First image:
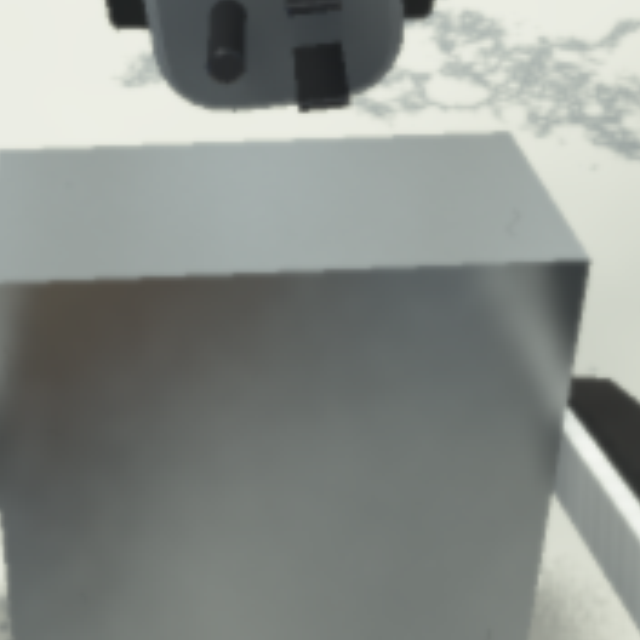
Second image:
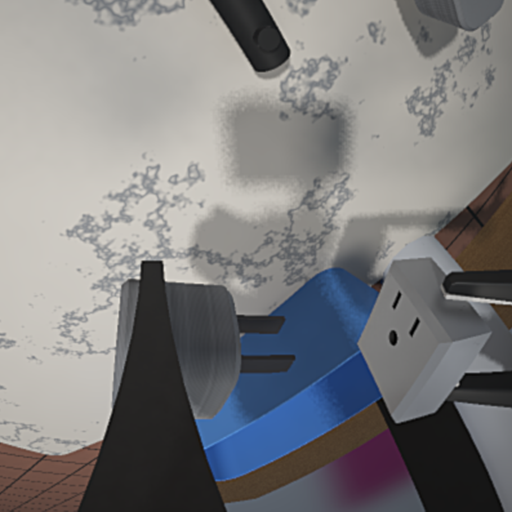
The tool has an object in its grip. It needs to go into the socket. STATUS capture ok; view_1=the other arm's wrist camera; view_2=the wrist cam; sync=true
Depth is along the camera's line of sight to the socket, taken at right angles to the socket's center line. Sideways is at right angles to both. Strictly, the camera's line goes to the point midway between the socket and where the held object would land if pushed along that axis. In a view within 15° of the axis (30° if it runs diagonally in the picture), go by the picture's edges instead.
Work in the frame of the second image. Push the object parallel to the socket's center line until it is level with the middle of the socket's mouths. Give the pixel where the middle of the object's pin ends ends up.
x=407, y=337
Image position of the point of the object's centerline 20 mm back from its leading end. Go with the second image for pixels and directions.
x=210, y=353
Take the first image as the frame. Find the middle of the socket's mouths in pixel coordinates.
x=336, y=329
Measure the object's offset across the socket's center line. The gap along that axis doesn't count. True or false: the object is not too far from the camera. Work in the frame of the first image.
True
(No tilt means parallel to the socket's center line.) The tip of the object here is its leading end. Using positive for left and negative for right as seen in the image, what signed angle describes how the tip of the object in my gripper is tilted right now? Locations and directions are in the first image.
6.0°
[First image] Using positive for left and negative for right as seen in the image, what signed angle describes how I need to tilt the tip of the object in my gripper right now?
-6.0°
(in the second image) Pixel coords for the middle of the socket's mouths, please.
x=399, y=325
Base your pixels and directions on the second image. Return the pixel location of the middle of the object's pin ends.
x=280, y=354
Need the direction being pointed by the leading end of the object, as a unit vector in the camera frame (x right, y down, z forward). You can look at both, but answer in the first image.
[-0.06, 0.45, -0.89]
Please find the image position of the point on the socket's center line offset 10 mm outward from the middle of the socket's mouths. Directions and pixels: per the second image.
x=374, y=328
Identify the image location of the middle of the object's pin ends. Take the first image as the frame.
x=275, y=63
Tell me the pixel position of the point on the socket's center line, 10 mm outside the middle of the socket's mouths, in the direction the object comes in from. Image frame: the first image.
x=318, y=264
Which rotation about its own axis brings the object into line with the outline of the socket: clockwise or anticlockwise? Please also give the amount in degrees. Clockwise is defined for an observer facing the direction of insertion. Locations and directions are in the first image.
Anticlockwise, 7.8°
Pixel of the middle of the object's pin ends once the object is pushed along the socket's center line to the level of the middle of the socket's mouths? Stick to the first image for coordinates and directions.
x=340, y=277
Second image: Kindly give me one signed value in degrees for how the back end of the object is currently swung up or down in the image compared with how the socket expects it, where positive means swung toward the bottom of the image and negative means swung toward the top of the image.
-3.9°
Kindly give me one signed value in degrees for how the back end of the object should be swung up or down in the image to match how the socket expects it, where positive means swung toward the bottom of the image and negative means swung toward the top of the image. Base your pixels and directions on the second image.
+3.9°
